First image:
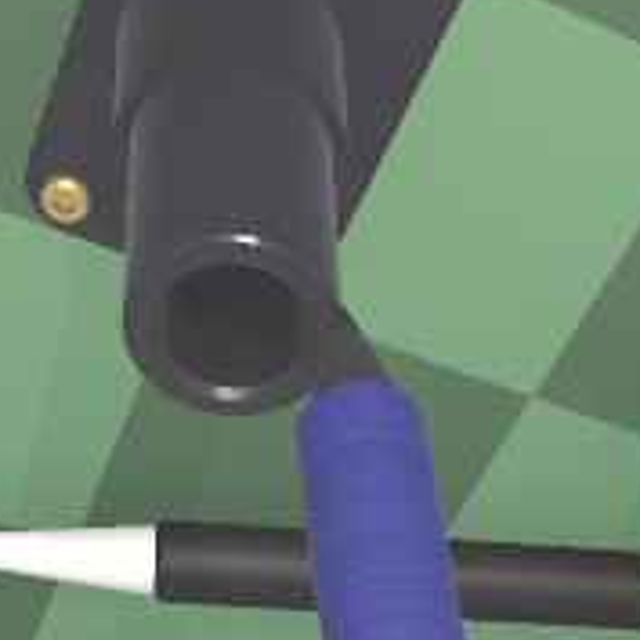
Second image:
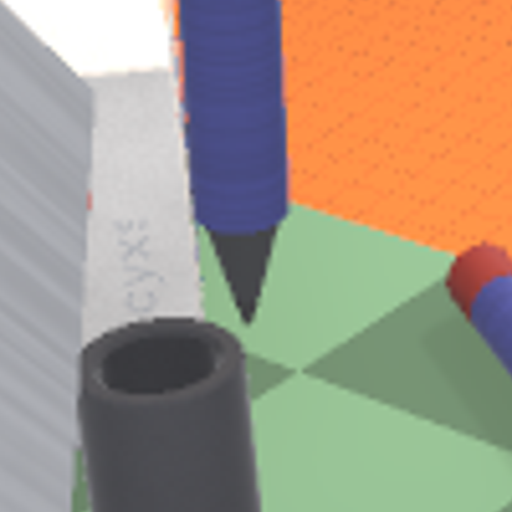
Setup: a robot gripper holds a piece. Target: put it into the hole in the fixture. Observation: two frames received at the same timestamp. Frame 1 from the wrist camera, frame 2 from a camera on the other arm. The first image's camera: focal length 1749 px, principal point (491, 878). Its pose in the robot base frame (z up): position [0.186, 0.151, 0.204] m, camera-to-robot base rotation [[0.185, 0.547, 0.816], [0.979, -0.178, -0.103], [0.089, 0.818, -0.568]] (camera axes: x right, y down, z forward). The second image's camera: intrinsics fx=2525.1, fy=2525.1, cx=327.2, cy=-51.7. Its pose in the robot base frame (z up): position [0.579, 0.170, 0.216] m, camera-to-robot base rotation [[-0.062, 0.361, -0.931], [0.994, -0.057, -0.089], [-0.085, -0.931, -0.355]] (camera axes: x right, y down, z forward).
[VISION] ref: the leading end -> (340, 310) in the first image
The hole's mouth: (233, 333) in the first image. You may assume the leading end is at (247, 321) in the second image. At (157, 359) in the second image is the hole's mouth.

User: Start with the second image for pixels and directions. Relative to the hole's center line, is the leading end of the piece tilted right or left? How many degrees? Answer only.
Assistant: Left, 2°
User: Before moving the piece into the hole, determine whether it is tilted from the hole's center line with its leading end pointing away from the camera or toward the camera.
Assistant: Away
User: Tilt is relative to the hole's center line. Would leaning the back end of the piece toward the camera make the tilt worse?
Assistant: Yes
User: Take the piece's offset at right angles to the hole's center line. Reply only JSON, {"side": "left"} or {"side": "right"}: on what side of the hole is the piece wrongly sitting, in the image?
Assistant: {"side": "right"}
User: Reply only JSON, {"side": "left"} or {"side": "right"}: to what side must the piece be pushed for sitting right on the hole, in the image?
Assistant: {"side": "left"}
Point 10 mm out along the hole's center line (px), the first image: (233, 397)
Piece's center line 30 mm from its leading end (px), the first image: (376, 534)
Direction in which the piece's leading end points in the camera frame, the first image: [-0.15, -0.84, 0.52]
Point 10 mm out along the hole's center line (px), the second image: (149, 290)
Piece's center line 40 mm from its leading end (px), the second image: (231, 45)
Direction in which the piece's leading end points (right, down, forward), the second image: [0.04, 0.91, 0.42]
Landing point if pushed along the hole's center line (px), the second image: (250, 345)
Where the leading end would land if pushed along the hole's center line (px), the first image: (339, 288)
